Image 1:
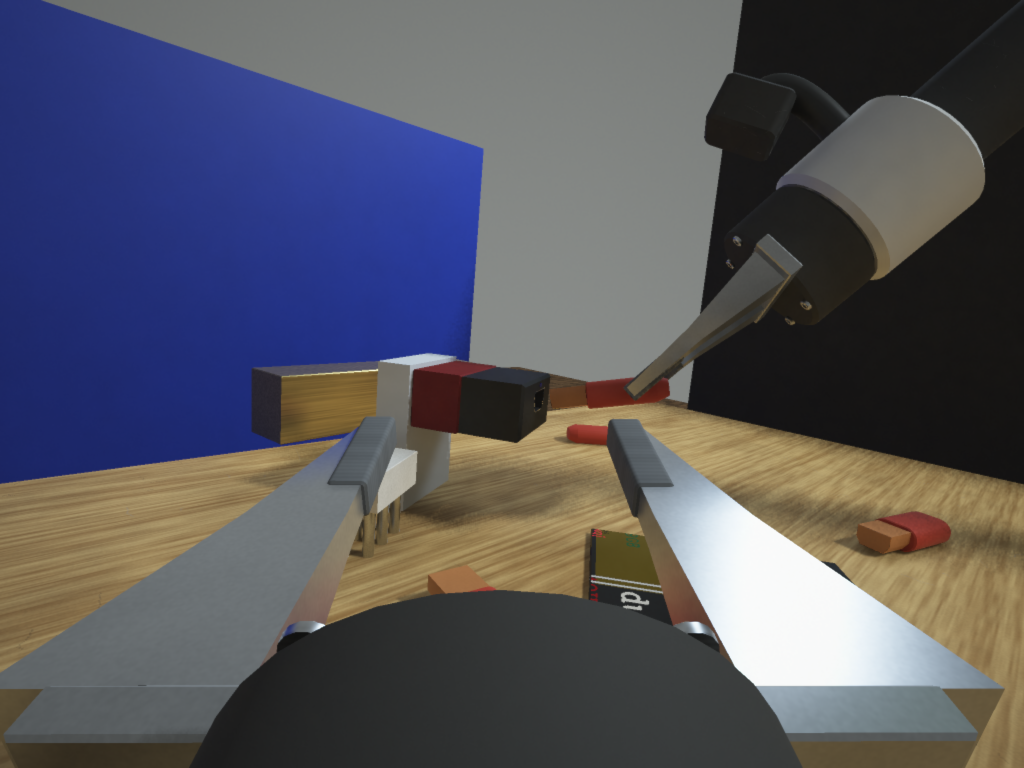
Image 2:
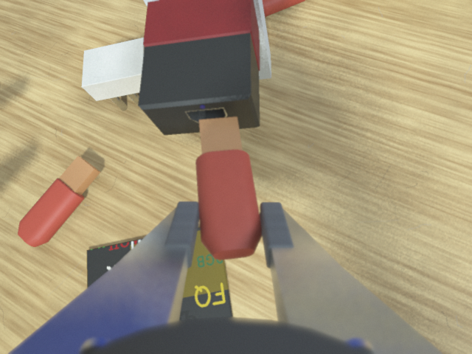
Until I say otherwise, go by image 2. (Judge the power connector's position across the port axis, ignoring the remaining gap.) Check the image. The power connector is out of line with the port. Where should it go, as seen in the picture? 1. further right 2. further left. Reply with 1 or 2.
2

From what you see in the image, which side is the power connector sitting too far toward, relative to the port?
The right

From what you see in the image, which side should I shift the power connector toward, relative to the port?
The left

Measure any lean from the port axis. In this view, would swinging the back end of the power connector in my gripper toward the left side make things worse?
No

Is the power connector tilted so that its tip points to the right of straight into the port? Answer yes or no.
no

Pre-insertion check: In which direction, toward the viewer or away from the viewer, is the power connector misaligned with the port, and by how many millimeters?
Toward the viewer, 1.6 mm

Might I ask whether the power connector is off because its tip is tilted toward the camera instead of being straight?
No

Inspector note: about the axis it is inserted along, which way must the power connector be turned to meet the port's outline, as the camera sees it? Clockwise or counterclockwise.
counterclockwise

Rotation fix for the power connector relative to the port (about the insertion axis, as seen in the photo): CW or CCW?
CCW

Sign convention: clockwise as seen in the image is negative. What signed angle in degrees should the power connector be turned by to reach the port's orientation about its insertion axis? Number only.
12.1
